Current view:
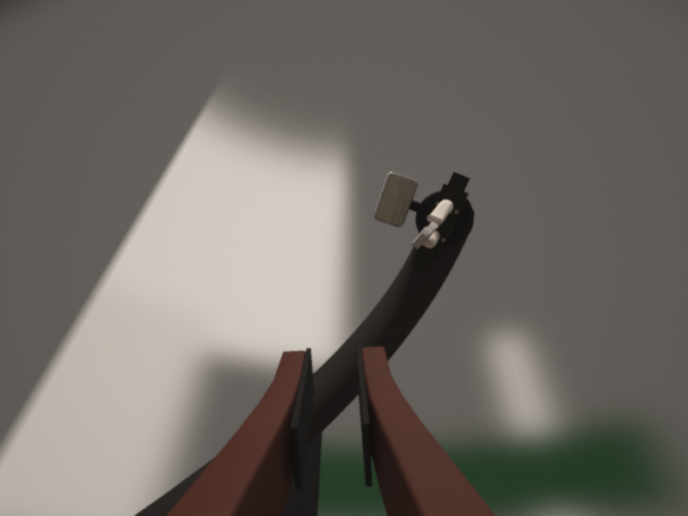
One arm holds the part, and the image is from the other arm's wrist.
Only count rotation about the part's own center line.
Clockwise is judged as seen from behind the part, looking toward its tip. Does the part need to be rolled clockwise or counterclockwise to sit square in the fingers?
clockwise
